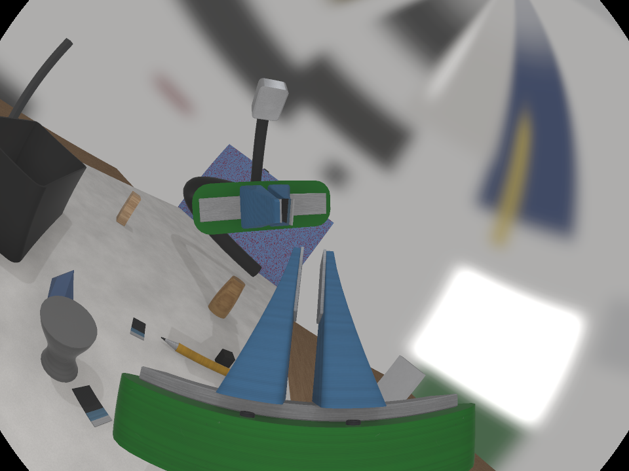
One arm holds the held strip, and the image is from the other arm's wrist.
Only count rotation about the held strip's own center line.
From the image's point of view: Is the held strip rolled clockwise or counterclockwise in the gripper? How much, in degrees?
clockwise, 6°
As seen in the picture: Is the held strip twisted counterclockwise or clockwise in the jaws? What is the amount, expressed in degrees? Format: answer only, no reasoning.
clockwise, 6°
